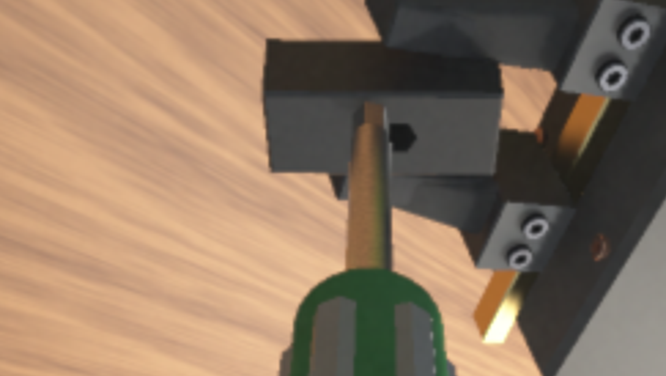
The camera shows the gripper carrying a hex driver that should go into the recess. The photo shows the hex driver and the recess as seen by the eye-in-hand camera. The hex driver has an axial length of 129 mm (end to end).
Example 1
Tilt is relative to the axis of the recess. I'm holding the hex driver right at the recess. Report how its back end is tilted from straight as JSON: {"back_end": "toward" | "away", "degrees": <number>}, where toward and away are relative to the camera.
{"back_end": "toward", "degrees": 14}

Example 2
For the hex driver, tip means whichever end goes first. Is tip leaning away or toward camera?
away

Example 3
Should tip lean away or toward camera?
toward

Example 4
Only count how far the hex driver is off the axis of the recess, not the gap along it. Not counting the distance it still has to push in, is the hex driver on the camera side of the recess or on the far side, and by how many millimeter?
On the camera side, 5.1 mm.

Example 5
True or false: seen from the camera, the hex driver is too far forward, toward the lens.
True

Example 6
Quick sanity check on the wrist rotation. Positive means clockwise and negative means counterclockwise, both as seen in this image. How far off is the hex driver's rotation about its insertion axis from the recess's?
13°

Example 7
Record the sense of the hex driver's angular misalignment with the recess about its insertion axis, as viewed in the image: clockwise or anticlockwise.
clockwise

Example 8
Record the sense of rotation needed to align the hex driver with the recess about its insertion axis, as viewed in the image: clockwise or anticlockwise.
anticlockwise

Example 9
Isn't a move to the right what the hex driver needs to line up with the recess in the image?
Yes
